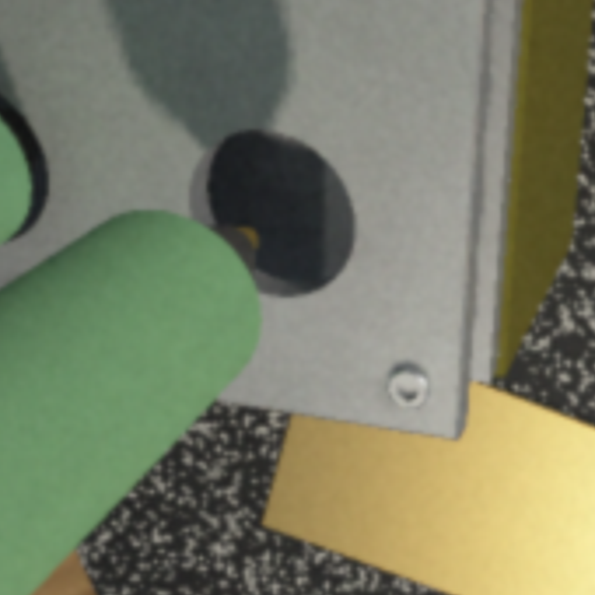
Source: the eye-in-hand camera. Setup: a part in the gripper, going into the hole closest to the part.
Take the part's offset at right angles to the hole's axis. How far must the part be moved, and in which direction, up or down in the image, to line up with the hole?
1.0 mm up
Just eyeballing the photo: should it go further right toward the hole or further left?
It should go further right.
